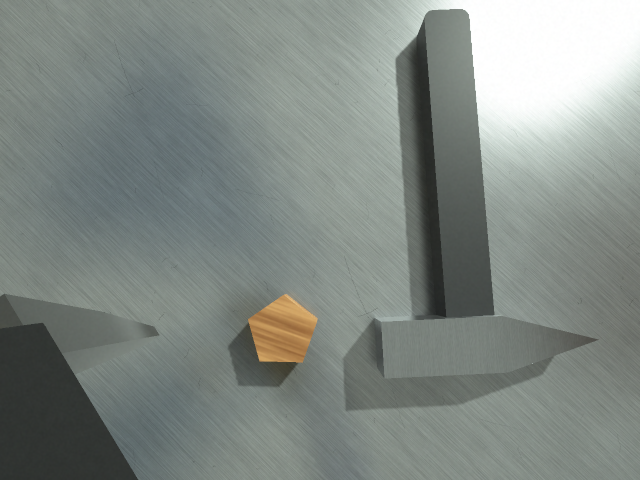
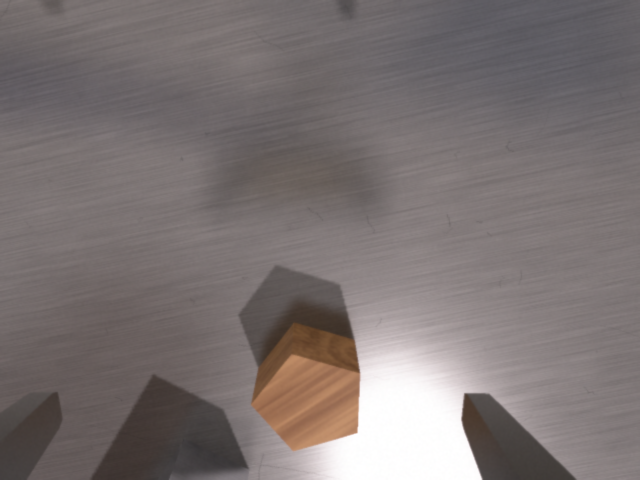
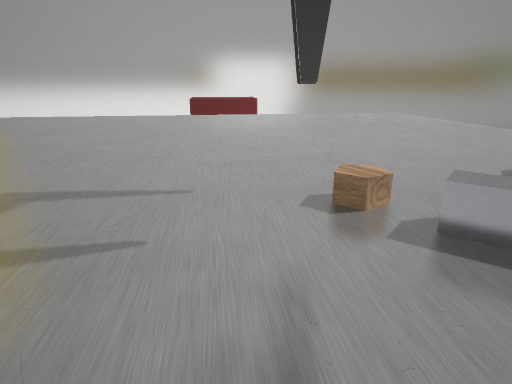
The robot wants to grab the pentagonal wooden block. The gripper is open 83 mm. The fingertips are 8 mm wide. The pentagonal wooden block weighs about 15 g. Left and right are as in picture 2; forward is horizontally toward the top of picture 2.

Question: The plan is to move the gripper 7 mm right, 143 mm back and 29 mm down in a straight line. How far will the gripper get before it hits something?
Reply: All the way
